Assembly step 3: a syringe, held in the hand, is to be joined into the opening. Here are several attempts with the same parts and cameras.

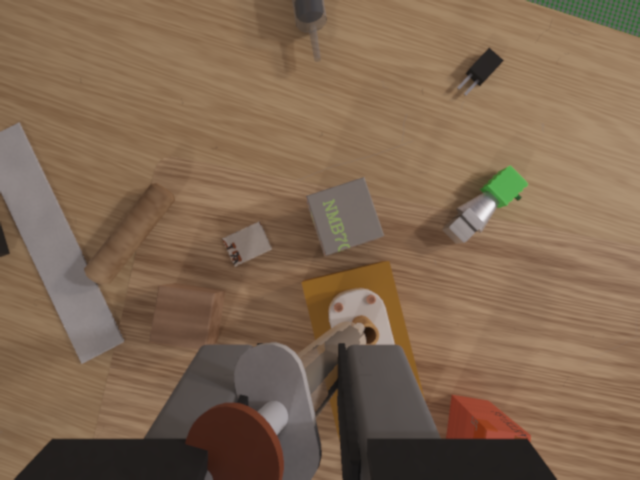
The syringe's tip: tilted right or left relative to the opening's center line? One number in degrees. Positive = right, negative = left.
+17
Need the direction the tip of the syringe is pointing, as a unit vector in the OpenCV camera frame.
[0.30, 0.04, 0.95]
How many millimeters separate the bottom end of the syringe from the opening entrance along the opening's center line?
Unclear when looking along the axis: probably 0 to 10 mm. A side view would help.

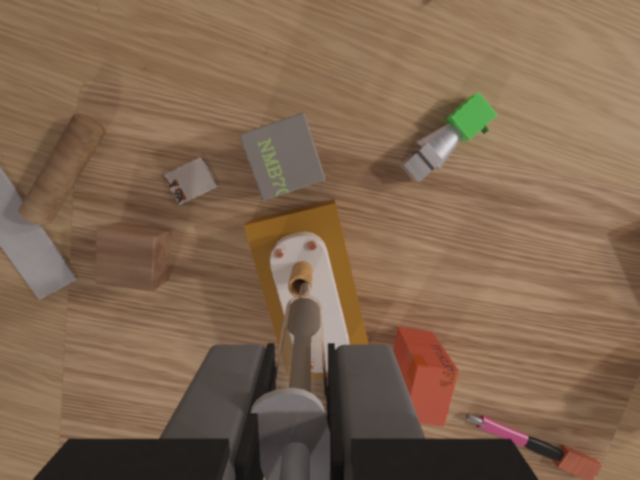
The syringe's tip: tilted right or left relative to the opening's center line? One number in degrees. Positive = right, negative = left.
-1
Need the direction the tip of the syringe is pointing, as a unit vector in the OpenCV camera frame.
[-0.02, -0.25, 0.97]
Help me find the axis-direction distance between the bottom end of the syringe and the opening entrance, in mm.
1.0

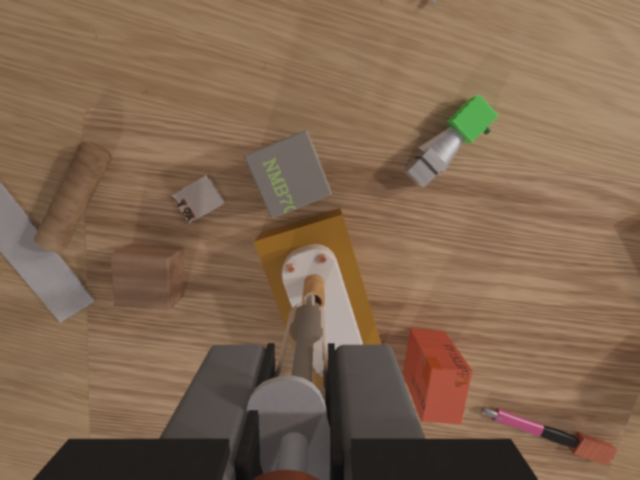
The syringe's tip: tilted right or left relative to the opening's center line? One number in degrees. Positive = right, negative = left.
+1
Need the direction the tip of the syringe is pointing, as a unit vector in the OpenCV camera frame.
[0.01, -0.17, 0.99]
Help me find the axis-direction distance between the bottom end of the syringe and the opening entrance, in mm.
3.1

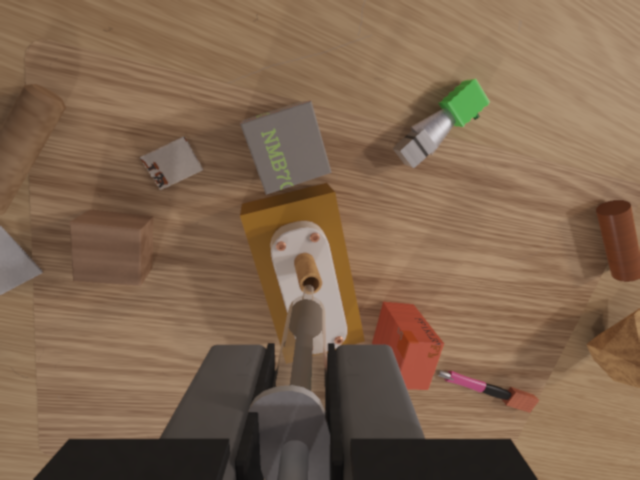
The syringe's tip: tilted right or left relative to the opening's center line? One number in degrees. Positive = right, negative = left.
+7
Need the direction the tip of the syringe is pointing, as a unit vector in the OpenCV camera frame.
[0.00, -0.23, 0.97]
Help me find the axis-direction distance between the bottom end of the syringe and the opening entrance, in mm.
2.2

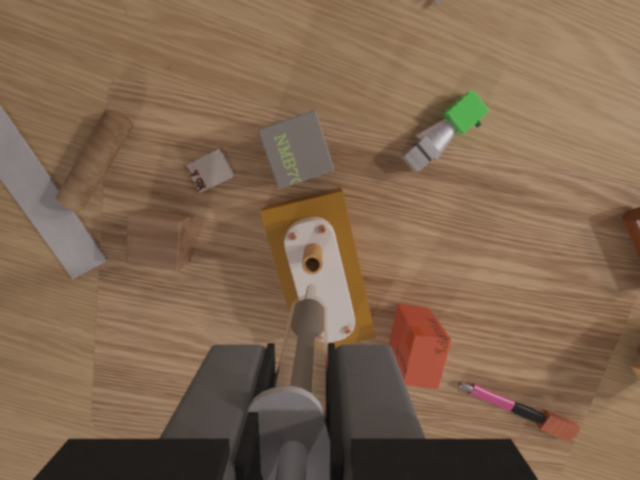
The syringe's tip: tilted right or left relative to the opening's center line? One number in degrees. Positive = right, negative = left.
+1
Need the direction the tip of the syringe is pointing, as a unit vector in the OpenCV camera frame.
[0.02, -0.24, 0.97]
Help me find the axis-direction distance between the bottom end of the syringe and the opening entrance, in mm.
22.2

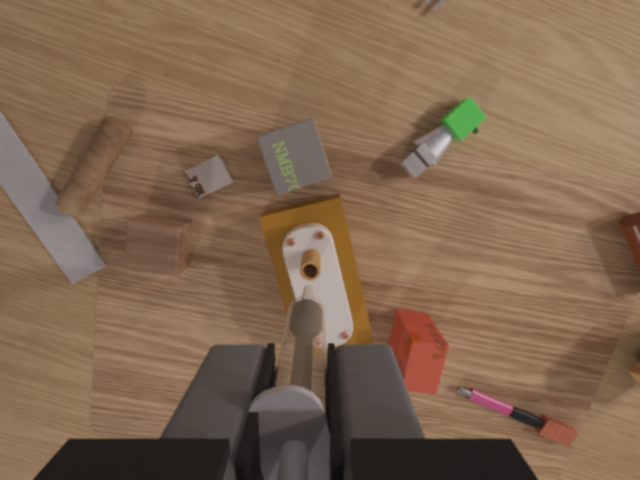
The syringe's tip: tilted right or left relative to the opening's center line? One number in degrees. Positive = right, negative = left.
0
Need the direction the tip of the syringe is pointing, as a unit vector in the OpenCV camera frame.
[0.00, -0.23, 0.97]
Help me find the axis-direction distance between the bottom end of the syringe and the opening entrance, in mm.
22.3

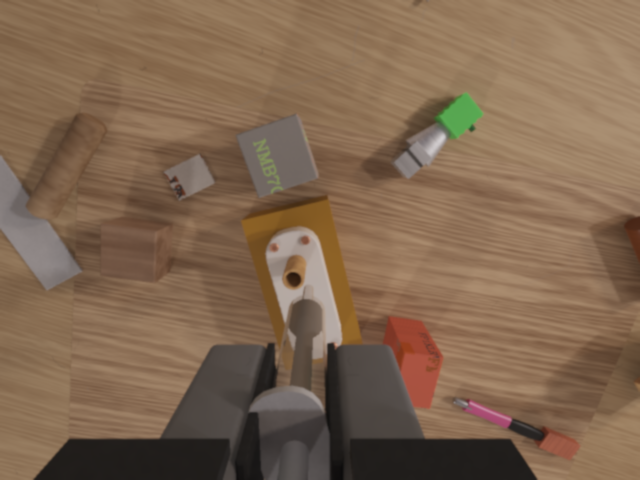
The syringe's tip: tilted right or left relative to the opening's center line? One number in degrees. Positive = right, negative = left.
0
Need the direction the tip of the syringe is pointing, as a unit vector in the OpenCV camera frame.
[0.00, -0.23, 0.97]
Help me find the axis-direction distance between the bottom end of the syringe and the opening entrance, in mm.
10.6

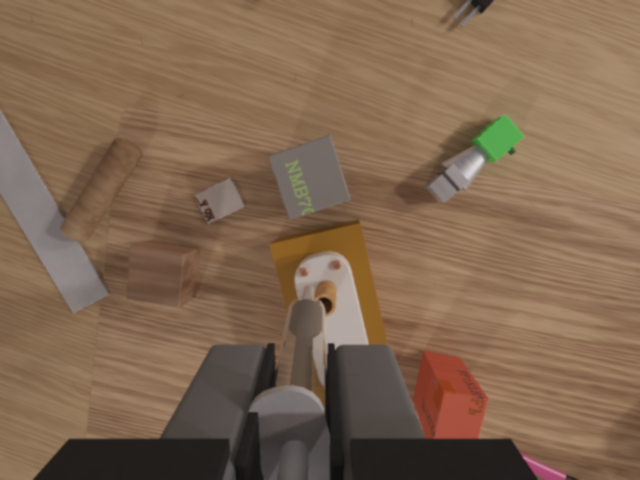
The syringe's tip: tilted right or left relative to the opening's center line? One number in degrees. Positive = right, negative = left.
-5
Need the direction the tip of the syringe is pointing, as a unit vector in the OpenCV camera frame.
[0.00, -0.23, 0.97]
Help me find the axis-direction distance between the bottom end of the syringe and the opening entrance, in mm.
0.4
